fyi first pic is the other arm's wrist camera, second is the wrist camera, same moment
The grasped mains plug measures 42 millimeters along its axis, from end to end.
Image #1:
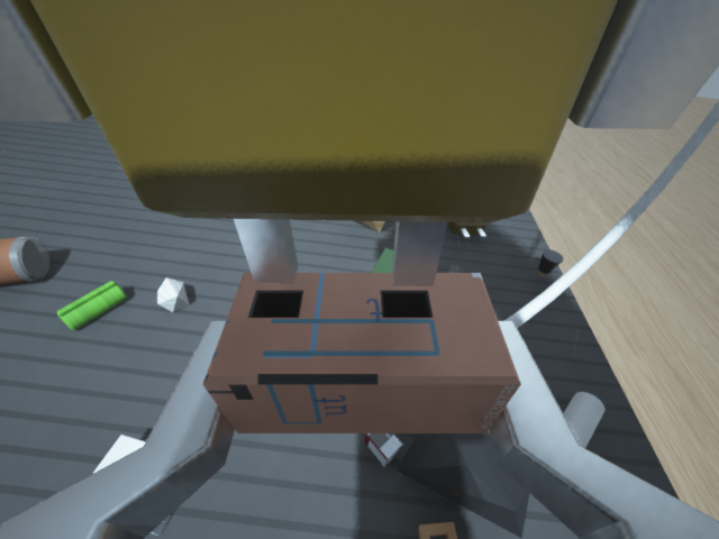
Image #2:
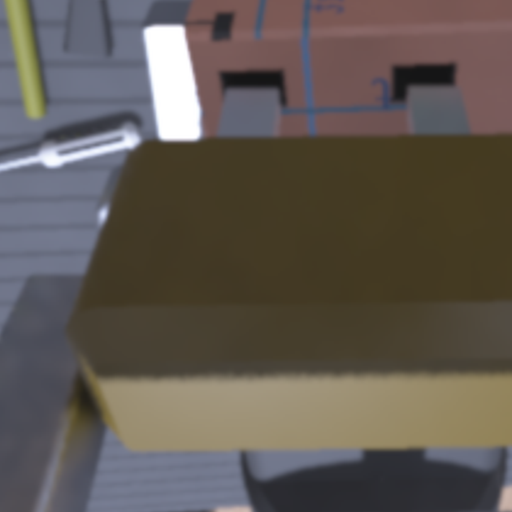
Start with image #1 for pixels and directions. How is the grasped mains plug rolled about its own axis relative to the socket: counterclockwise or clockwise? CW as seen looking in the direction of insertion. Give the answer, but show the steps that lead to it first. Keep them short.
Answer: Across its leading end, its midline runs from [258, 275] to [431, 279]
Matched to the socket, that would run from [257, 277] to [430, 277]
So it's rolled about 2° clockwise
So: clockwise

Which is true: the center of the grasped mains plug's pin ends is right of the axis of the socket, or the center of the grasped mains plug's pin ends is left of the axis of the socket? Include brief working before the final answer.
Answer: Leading end at [344, 277], socket at [341, 303]
Gap along the axis ≈ 4.8 mm
Pushed straight in, it lands at [345, 297]
Its miss has a component of 4.6 px right
Scale that way ≈ 5.82 px/mm
Offset = 4.6 / 5.82 = 0.8 mm
So: right

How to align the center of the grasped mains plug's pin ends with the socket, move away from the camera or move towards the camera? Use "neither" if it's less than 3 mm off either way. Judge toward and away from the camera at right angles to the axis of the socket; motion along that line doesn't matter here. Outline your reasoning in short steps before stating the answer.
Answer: Image #1: leading end at [344, 277], socket at [341, 303]
Image #2: leading end at [343, 99], socket at [338, 86]
Let g be the gap along the axis, d the offset away from image #1's camera, and s the offset to the right in image #1
s ≈ 0.8 mm
In image #1 it looks 4.1 mm out along the axis: 0.64 g + 0.77 d - 0.01 s = 4.1
In image #2 it looks 1.5 mm out along the axis: 0.57 g - 0.82 d - 0.11 s = 1.5
Solving: g = 4.8 mm, d = 1.4 mm
So: neither

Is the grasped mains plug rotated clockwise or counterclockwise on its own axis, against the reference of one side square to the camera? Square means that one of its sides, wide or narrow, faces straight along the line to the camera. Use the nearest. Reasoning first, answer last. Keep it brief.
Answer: Across its leading end, its midline runs from [258, 275] to [431, 279]
Square to the camera, that would run from [256, 282] to [429, 272]
So it's rolled about 6° clockwise
So: clockwise

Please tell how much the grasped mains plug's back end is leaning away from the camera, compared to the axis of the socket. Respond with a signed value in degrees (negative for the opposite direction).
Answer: 0
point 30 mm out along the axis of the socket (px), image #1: [328, 124]
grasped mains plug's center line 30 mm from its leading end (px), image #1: [333, 69]
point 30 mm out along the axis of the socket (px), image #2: [338, 261]
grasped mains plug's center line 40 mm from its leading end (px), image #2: [346, 388]
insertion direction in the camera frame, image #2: [-0.01, -0.65, 0.76]
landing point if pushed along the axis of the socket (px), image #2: [343, 77]
